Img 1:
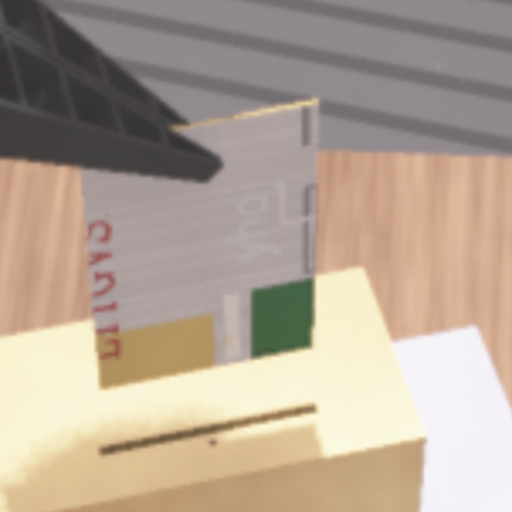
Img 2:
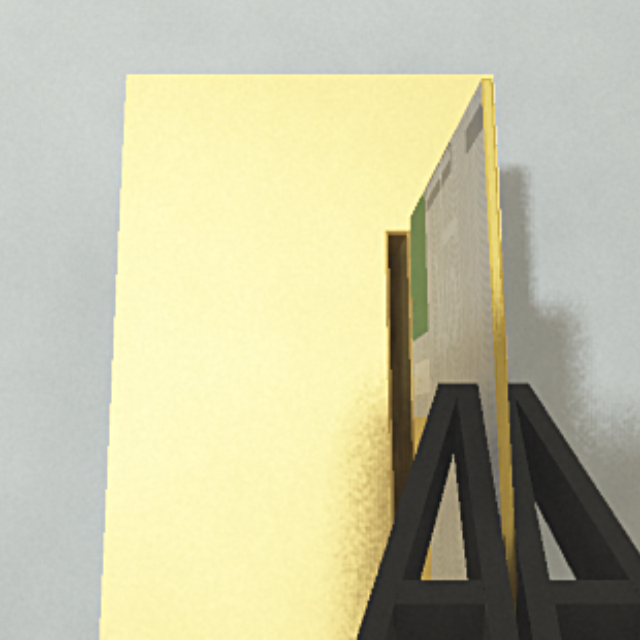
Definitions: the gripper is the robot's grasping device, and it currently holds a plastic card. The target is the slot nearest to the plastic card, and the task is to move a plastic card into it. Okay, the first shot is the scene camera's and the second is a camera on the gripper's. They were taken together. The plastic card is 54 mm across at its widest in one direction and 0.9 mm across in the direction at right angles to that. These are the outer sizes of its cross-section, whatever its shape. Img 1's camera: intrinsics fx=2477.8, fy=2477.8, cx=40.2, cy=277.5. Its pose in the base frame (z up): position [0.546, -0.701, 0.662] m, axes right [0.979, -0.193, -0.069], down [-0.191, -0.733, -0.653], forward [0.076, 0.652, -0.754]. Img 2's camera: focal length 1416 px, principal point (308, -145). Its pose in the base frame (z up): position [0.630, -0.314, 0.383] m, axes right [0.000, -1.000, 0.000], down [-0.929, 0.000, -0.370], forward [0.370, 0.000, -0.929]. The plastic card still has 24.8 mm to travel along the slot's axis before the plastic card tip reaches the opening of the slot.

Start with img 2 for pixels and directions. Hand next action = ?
It's lined up and straight, so guide it straight in.
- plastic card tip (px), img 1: (206, 368)
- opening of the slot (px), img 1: (208, 428)
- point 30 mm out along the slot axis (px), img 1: (206, 353)
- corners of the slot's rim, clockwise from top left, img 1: (98, 445), (314, 402), (317, 411), (101, 454)
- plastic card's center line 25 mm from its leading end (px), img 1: (204, 303)
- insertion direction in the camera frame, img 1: [0.07, 0.65, 0.75]
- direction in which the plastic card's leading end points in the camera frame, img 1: [0.07, 0.65, 0.75]
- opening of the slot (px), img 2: (402, 432)
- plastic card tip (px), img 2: (418, 434)
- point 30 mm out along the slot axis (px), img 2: (417, 434)
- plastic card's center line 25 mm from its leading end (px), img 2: (434, 437)
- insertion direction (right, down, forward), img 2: [0.00, 0.37, 0.93]
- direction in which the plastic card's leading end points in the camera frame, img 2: [0.00, 0.37, 0.93]
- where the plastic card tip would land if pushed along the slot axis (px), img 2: (405, 432)
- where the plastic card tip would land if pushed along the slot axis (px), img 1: (208, 430)
